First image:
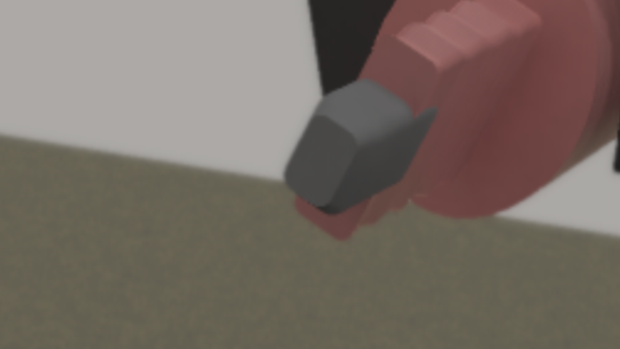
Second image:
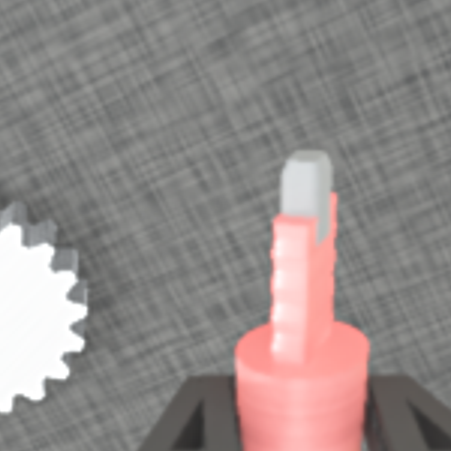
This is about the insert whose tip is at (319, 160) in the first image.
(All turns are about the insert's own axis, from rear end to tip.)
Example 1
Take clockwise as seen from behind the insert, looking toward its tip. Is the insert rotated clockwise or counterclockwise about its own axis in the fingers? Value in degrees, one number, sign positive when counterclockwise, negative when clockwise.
21
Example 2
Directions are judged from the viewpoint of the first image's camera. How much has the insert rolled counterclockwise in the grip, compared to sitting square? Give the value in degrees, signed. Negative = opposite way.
-21
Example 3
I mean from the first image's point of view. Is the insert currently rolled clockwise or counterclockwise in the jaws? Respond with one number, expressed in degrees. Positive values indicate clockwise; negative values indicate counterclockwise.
21
